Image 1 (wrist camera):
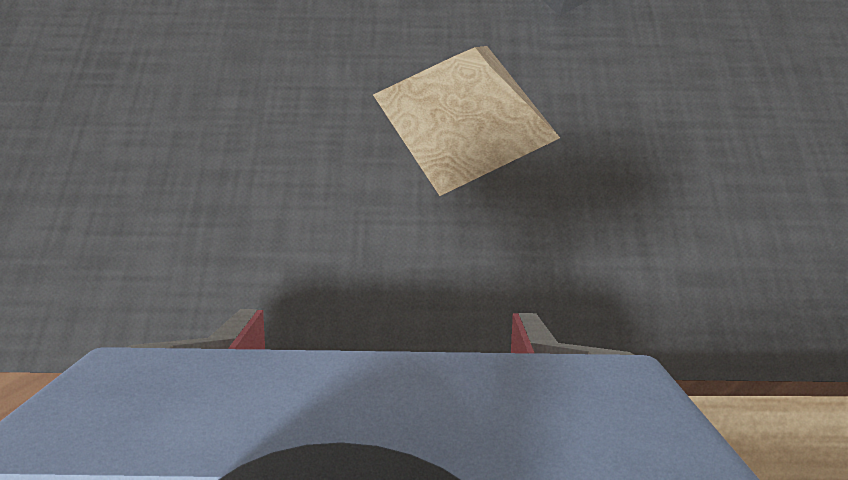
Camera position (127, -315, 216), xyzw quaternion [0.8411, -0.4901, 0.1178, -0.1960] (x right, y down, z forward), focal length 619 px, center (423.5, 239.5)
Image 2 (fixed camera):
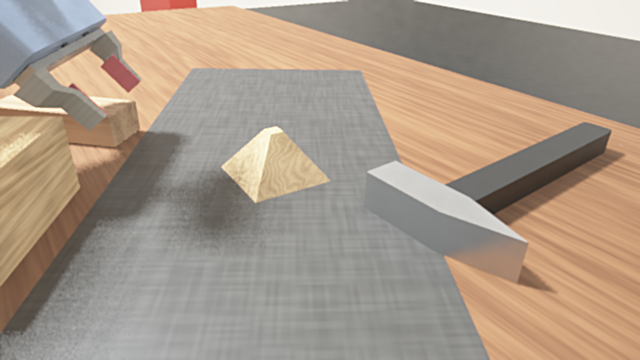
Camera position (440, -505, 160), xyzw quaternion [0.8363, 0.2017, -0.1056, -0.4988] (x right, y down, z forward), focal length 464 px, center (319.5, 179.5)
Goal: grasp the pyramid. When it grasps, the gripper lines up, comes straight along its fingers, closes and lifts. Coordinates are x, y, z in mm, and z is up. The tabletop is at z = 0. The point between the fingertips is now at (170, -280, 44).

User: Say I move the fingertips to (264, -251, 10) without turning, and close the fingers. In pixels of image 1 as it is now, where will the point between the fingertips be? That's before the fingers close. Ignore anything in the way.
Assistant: (451, 133)

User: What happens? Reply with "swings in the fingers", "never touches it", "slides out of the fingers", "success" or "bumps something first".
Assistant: slides out of the fingers

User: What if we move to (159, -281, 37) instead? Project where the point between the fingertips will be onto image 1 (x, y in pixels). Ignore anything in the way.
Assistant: (374, 376)

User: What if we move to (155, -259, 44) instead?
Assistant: (300, 346)

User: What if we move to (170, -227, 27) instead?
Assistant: (254, 275)
